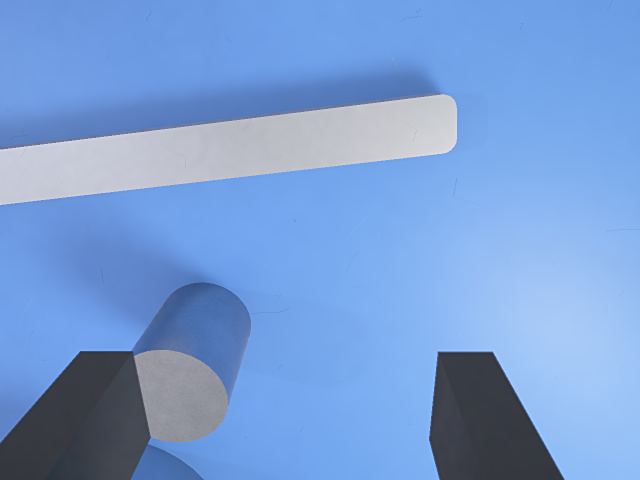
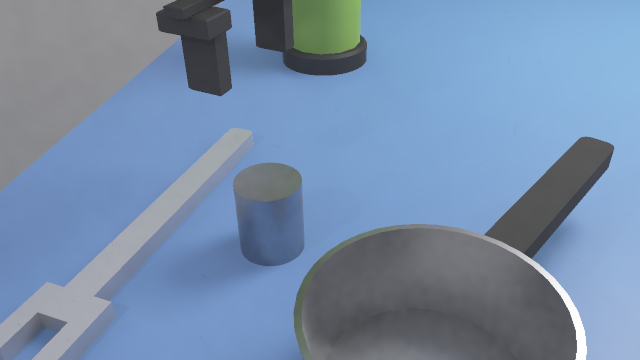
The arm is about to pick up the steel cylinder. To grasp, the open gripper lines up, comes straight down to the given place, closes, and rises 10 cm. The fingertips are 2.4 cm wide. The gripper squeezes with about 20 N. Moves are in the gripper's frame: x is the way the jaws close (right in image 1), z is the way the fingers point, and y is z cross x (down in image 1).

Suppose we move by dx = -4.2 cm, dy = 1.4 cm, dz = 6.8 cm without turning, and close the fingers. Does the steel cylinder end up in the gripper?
No.
